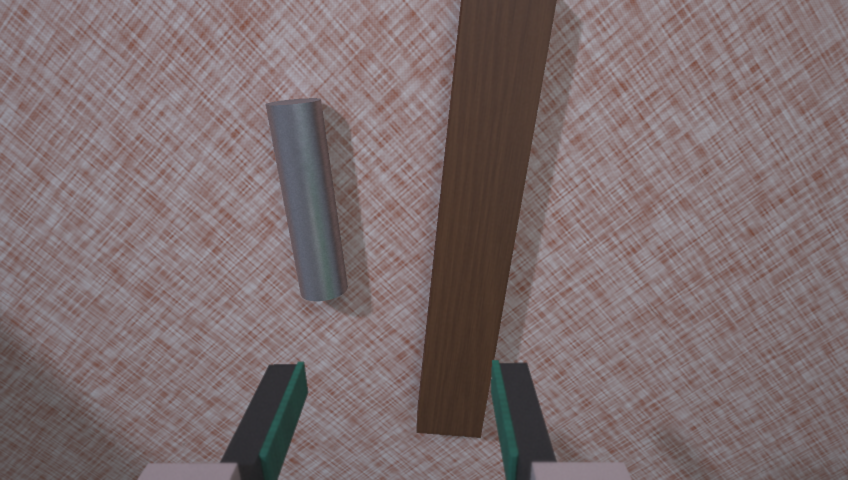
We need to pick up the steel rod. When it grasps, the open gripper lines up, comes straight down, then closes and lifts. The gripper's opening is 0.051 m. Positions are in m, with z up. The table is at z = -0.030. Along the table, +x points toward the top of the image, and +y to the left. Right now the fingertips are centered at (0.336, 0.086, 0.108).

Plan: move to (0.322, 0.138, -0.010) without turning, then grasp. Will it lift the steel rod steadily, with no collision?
No.

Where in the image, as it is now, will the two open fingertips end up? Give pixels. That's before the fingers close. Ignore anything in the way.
(263, 251) and (362, 250)

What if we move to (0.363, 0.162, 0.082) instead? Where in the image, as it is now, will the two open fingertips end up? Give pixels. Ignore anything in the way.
(73, 249) and (238, 247)

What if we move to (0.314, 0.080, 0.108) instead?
(335, 438) and (509, 438)

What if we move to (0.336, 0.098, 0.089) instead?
(283, 336) and (445, 335)

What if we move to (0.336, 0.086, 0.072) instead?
(331, 310) and (479, 309)
